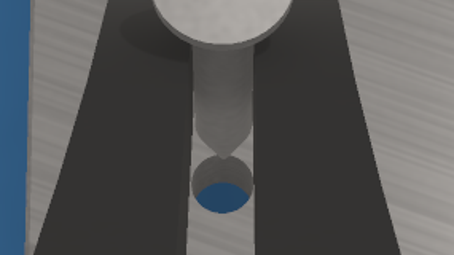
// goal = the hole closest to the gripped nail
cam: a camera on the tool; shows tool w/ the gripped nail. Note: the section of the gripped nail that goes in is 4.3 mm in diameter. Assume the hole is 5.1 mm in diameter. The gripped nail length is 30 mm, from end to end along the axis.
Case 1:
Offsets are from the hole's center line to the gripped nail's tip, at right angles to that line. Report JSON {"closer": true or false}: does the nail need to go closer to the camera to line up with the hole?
{"closer": false}

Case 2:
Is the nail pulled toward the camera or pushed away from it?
pulled
